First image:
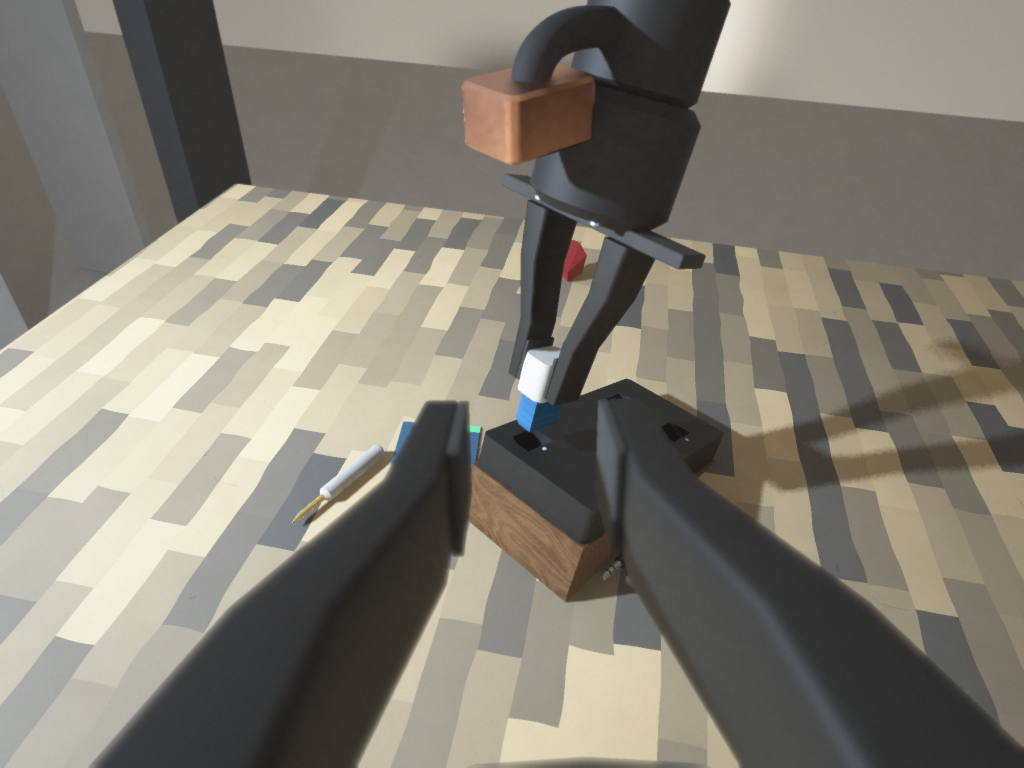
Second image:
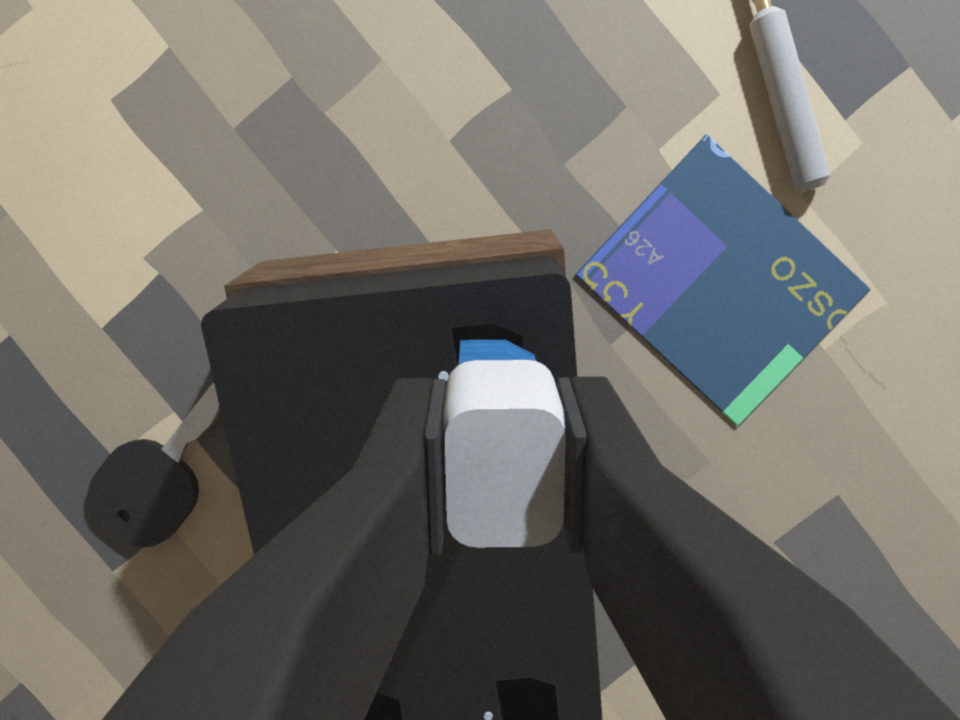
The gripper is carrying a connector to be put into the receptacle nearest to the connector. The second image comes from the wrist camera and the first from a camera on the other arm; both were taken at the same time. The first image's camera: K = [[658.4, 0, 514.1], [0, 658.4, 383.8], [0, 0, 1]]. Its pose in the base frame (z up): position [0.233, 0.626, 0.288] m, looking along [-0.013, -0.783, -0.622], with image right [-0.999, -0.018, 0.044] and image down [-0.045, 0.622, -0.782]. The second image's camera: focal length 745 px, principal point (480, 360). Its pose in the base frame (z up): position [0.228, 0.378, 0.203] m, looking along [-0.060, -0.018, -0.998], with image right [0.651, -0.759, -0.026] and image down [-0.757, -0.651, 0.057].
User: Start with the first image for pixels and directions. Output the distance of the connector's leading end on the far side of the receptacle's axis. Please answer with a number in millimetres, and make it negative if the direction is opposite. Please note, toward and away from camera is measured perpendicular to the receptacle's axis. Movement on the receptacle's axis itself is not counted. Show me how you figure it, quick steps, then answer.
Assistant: The first image: tip at (534, 421), receptacle at (530, 439)
The second image: tip at (497, 389), receptacle at (491, 371)
Let g be the gap along the axis, d the offset away from the first image's camera, and s the offset to the right in the first image
s ≈ -0.8 mm
In the first image it looks 9.6 mm out along the axis: 0.85 g + 0.52 d = 9.6
In the second image it looks 1.1 mm across the axis (right is positive): 0.6 d - 0.8 s = 1.1
Solving: g = 10.8 mm, d = 0.8 mm
Answer: 0.8
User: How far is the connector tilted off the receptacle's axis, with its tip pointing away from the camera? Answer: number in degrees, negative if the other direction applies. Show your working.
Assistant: If it were straight, the connector would be seen about 60° from end-on
It's seen about 60° from end-on
Its tail end leans 60 - 60 = 0°
Answer: 0
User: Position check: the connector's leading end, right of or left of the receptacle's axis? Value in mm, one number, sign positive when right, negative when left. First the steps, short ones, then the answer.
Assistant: Tip at (534, 421), receptacle at (530, 439)
Gap along the axis ≈ 10.8 mm
Pushed straight in, it lands at (529, 438)
Its miss has a component of 1.6 px left
Scale that way ≈ 1.9 px/mm
Offset = 1.6 / 1.9 = 0.8 mm
Answer: -0.8
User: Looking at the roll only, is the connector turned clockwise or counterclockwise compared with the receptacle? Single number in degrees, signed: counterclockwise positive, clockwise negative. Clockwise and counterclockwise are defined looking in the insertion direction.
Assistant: -6
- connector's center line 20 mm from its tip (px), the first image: (542, 388)
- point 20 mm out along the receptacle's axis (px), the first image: (539, 407)
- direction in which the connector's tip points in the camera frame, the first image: [-0.21, 0.86, 0.46]
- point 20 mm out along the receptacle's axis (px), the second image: (492, 406)
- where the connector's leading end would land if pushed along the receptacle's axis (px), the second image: (496, 371)
